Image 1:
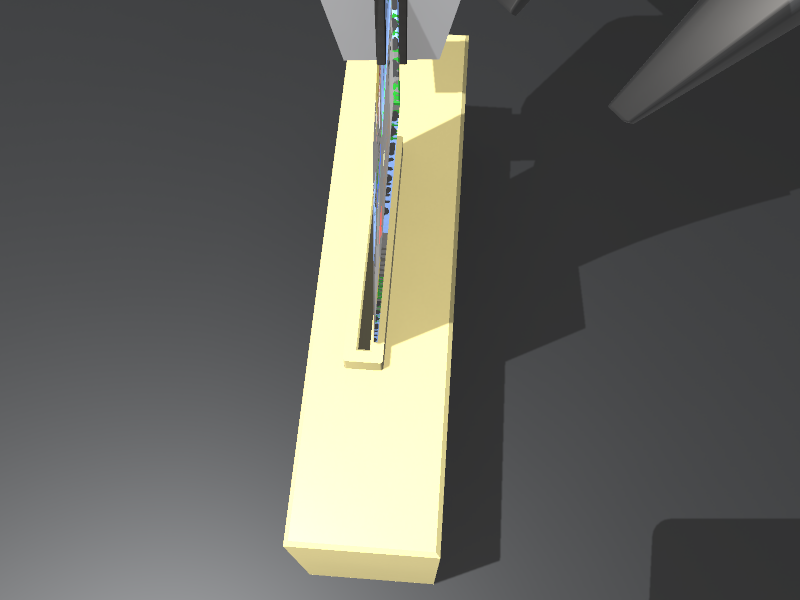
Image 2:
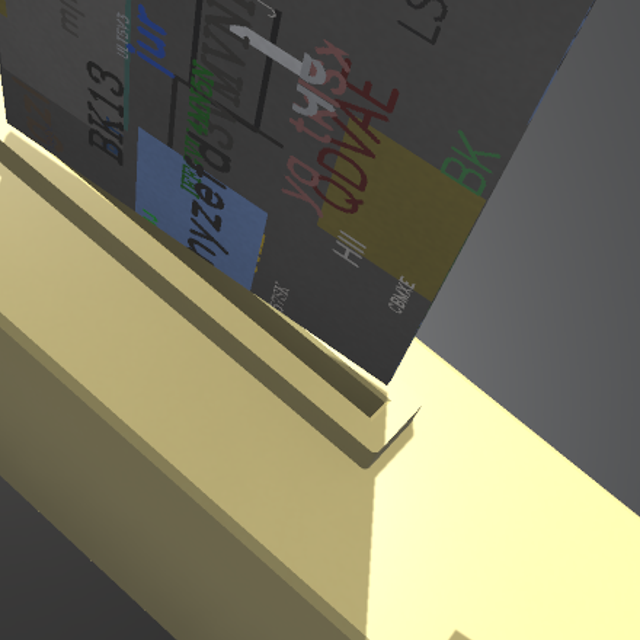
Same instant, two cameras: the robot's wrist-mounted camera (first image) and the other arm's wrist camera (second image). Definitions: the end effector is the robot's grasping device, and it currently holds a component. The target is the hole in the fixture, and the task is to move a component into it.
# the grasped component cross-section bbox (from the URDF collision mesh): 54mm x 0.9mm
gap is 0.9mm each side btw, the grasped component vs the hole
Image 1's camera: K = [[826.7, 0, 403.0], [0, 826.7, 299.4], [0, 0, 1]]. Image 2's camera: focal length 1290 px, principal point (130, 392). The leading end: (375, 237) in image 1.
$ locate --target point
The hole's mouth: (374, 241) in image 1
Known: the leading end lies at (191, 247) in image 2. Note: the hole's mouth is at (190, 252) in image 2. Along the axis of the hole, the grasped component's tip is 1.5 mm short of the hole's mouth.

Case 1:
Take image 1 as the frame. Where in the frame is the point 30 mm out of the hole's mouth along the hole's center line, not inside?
(369, 172)
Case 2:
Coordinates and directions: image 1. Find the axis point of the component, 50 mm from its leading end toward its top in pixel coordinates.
(383, 107)
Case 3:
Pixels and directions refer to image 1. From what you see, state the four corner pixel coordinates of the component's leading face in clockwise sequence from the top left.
(373, 148), (376, 148), (377, 337), (373, 337)
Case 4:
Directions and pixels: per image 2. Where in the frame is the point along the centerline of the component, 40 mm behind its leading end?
(219, 24)
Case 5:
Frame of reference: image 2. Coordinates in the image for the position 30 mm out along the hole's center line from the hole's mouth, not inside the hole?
(222, 88)
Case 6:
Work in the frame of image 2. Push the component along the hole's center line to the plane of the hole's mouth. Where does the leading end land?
(190, 254)
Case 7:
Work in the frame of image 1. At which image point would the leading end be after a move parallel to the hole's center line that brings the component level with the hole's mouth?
(375, 240)
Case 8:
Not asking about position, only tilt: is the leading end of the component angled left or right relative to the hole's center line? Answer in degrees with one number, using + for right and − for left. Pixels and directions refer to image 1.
-4.0
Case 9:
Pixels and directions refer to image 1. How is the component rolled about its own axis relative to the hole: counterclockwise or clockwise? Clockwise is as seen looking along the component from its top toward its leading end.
Counterclockwise
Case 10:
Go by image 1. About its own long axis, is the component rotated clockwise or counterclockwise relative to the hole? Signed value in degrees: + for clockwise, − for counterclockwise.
-5.3
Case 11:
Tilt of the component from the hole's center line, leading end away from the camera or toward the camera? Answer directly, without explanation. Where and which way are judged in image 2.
Away
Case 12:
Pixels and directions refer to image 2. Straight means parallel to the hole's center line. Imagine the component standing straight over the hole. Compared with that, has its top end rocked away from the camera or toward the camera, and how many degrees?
Toward the camera, 3.5 degrees.
